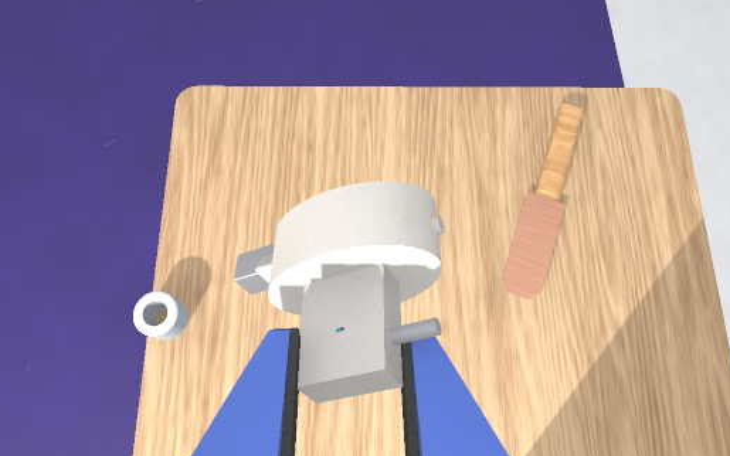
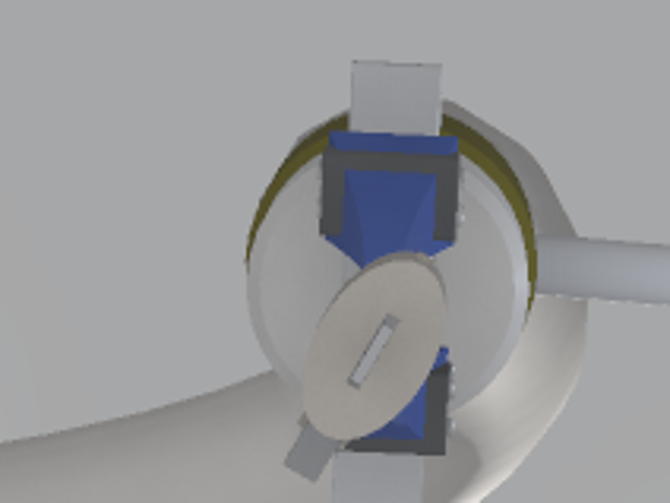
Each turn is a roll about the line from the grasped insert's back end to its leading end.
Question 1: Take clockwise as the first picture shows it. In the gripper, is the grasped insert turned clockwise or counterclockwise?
Counterclockwise
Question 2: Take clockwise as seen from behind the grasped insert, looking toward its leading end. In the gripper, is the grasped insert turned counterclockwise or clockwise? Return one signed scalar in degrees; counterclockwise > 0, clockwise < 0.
28
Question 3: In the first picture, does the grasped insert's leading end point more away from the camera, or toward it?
Away
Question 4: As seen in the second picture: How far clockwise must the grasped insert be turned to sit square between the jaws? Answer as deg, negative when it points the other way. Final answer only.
-28
